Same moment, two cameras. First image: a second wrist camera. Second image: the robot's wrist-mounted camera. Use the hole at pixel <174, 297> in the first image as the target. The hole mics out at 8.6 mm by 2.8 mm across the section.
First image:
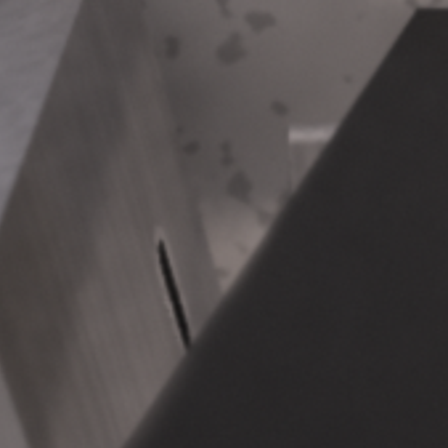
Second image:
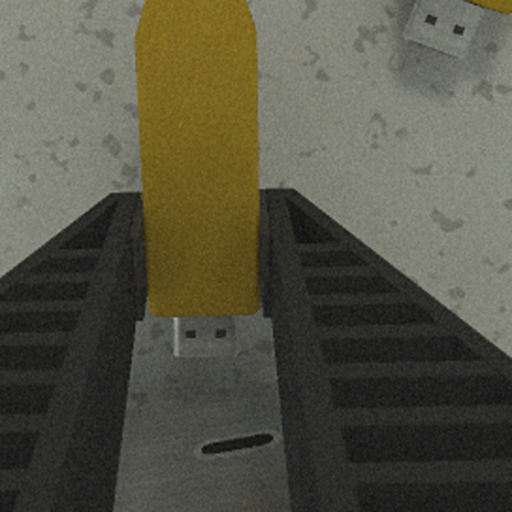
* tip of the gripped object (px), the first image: (289, 177)
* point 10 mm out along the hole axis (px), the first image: (321, 264)
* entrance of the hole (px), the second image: (237, 444)
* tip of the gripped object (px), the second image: (206, 353)
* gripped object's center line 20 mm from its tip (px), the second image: (201, 201)
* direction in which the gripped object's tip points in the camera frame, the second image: [0.03, 0.95, 0.32]
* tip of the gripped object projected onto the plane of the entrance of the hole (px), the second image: (219, 414)
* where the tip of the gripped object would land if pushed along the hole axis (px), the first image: (176, 202)

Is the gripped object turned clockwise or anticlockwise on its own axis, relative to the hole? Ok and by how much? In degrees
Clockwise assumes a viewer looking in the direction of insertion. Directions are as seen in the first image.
clockwise, 1 degree

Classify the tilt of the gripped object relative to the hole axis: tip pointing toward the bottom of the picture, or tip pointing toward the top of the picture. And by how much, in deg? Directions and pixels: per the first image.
up, 11 degrees

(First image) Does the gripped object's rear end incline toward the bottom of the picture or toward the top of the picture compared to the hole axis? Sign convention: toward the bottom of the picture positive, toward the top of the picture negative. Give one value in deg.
11

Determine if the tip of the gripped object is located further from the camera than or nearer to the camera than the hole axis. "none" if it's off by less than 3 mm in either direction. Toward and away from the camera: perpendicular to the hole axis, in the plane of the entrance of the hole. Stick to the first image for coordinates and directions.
further

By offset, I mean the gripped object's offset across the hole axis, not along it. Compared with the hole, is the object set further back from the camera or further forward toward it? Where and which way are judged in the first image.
Further back

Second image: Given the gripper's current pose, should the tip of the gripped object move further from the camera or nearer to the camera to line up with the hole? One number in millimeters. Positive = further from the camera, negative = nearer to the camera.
-9

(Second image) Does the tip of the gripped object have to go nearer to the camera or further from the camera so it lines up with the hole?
nearer
